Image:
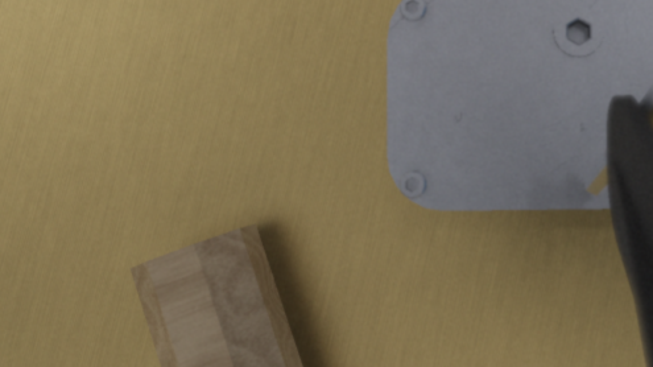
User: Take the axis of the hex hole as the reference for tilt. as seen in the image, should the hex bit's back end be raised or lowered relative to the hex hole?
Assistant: it should be lowered.
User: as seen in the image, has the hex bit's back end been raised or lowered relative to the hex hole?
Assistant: it's been raised.
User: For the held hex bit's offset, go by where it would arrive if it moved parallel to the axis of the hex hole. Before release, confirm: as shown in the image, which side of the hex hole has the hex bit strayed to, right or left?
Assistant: Right
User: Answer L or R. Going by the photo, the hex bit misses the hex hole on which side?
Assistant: R
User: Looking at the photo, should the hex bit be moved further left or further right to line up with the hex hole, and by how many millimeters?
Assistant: Further left, 3 mm
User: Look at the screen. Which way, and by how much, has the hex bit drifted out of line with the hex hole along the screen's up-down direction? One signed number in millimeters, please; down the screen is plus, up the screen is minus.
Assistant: +31 mm
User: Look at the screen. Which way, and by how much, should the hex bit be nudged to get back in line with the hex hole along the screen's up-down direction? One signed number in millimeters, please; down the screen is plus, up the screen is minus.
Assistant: -31 mm
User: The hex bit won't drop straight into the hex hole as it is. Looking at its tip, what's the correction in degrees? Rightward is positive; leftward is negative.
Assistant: +4°
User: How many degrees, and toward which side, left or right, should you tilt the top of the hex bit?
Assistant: 4 degrees, left
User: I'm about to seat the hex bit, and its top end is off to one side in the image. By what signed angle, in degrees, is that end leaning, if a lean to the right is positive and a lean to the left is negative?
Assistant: 4°
